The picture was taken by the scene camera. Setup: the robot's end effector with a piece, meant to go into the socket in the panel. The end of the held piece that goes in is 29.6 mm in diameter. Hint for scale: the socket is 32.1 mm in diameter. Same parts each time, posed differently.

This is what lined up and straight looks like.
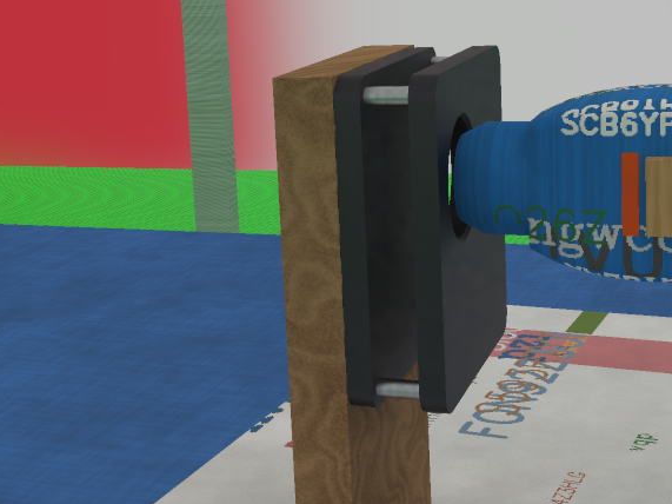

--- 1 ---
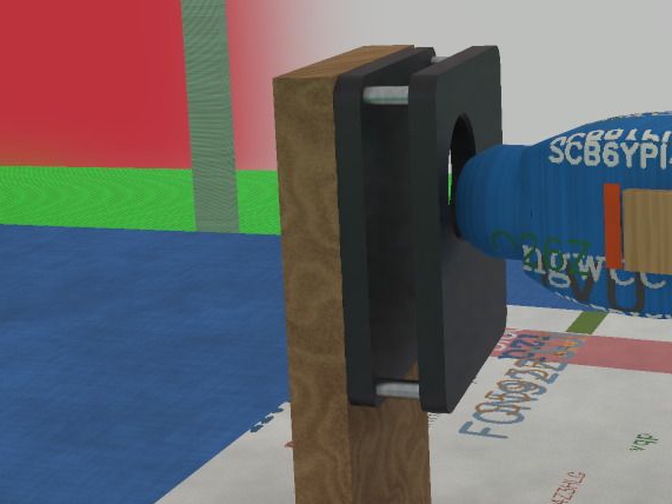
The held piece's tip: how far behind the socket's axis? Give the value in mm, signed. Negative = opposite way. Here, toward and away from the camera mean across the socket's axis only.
-0.1
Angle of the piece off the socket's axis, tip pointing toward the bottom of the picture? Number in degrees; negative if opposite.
-2

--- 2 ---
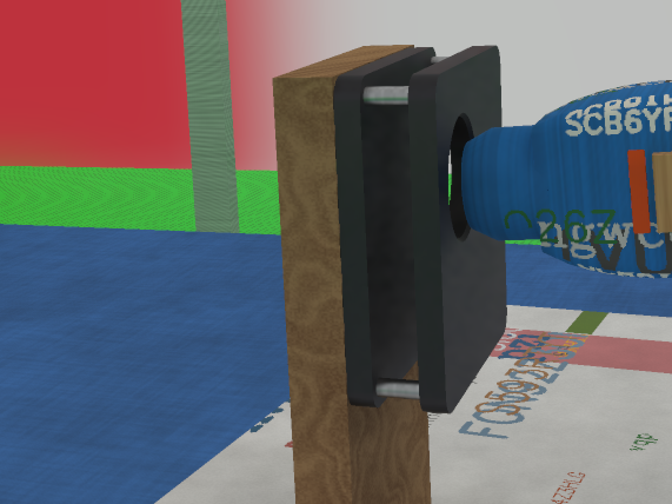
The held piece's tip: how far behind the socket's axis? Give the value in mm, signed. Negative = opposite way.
0.5
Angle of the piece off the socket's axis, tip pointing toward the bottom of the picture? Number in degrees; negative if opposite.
4

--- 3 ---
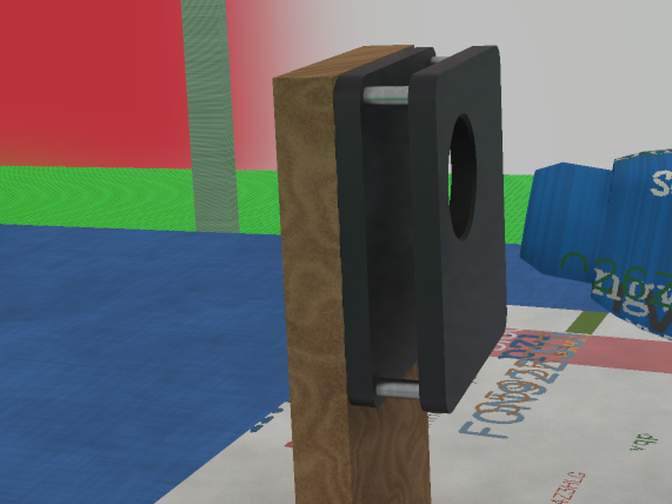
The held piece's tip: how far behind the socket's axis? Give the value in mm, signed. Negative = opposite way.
2.6
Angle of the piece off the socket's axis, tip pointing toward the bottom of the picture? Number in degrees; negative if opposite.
-9

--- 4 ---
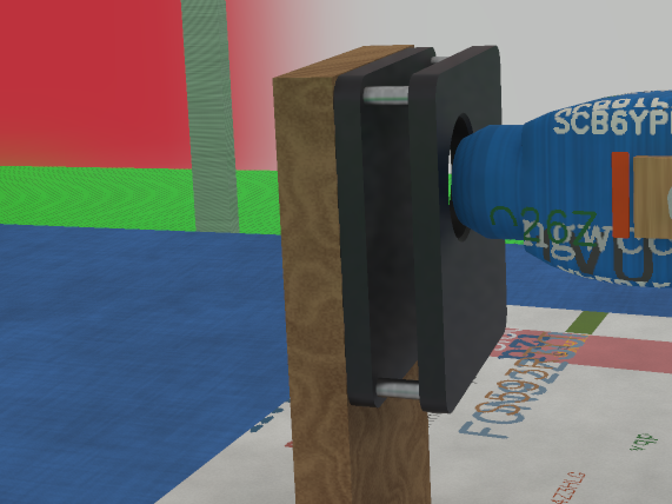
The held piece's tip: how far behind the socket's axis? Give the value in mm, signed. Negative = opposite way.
-2.6
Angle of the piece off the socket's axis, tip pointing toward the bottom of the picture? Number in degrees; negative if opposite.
-1

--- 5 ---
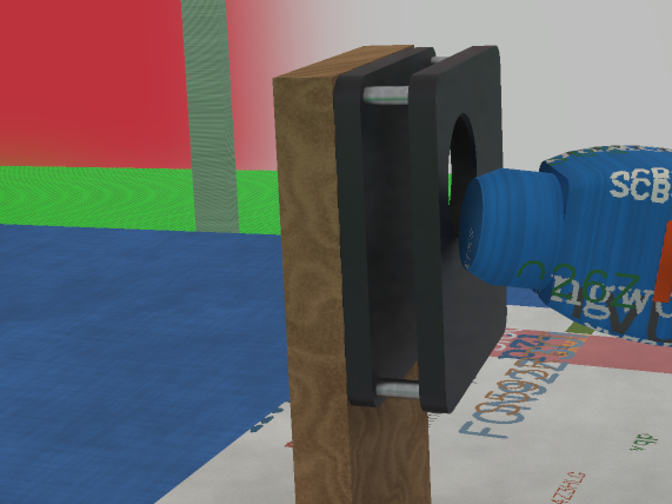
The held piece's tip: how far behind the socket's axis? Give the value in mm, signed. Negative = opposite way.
-14.8
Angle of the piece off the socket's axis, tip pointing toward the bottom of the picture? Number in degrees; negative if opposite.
-5

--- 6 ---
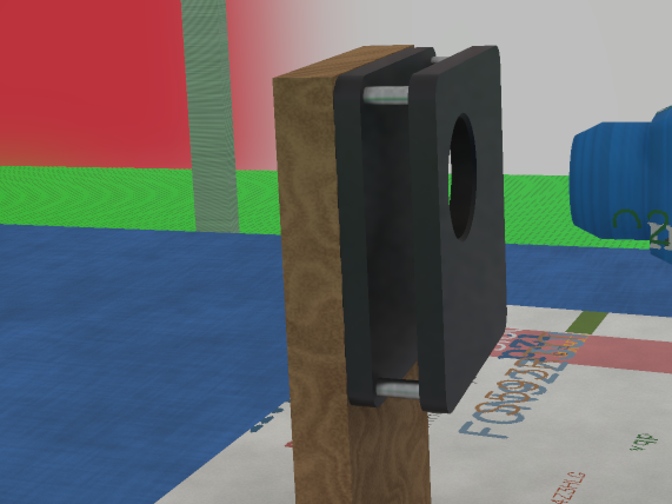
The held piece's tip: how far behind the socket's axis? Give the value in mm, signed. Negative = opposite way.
0.1
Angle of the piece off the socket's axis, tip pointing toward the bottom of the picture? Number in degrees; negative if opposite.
0

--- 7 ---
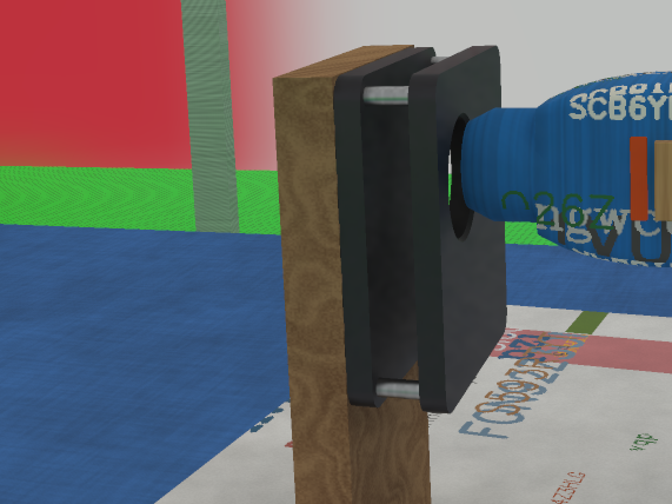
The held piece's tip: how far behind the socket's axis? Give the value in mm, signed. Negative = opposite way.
-0.4
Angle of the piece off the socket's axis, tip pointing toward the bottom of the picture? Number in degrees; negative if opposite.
0
